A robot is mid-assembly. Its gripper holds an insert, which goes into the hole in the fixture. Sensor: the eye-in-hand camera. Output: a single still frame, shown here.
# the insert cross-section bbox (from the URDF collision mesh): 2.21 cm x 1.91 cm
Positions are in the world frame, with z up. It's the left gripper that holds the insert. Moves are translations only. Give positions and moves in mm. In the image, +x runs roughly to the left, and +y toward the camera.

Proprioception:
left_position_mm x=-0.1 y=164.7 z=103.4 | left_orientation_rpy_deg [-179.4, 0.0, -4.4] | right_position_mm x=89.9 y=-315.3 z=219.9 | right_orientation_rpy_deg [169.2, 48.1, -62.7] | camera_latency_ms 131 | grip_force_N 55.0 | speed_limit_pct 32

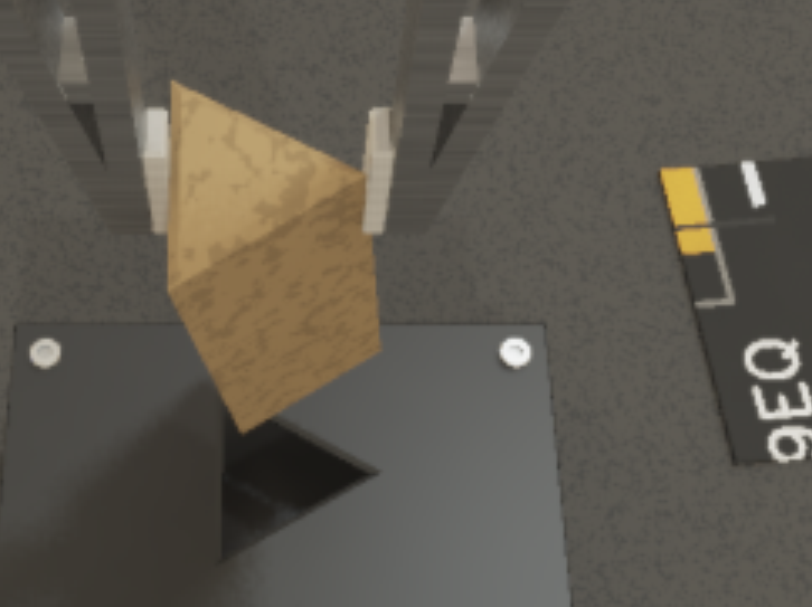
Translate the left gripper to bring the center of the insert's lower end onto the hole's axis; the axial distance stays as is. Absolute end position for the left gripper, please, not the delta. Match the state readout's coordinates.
x=2.9 y=173.5 z=103.4
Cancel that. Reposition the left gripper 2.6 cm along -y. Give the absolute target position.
x=-0.1 y=138.7 z=103.4
